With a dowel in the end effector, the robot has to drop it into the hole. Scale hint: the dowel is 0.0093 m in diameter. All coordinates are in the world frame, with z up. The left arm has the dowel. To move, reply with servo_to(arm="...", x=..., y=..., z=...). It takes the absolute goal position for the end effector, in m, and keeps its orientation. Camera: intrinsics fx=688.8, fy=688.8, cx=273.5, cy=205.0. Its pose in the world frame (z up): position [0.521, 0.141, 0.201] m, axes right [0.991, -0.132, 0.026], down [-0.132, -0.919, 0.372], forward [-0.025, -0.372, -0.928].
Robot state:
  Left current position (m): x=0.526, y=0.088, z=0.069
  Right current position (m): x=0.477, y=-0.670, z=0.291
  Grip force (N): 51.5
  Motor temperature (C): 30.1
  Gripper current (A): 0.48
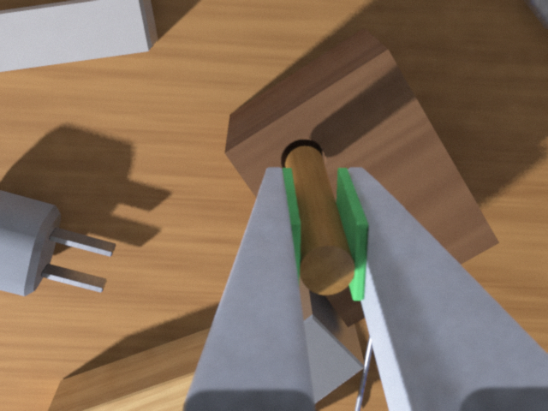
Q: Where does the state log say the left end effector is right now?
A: x=0.526, y=0.088, z=0.069
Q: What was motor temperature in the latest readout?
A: 30.1 C
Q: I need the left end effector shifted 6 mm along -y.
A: servo_to(arm="left", x=0.526, y=0.082, z=0.069)
